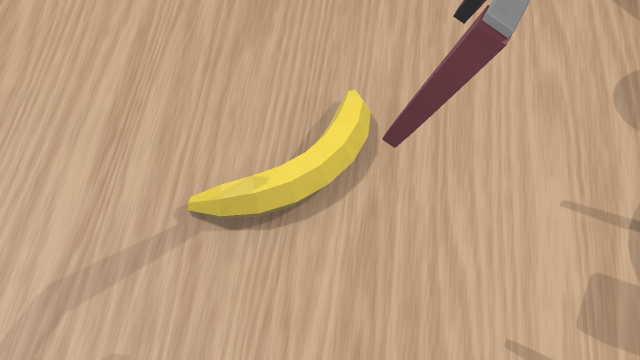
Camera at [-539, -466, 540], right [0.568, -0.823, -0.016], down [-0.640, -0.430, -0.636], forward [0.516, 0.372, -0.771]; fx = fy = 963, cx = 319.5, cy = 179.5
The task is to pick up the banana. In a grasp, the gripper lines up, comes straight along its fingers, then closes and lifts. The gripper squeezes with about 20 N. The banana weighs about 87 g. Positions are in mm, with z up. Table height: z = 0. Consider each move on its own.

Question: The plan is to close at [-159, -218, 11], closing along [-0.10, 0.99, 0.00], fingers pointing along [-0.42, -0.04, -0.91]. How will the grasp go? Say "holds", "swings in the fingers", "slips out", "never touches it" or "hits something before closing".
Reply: holds

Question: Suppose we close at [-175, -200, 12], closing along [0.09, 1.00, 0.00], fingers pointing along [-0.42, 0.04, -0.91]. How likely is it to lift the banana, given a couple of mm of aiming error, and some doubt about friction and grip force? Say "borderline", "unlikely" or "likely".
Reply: likely

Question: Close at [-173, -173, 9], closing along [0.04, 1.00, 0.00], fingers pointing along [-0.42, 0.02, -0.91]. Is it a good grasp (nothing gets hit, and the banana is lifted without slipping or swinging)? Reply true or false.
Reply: true
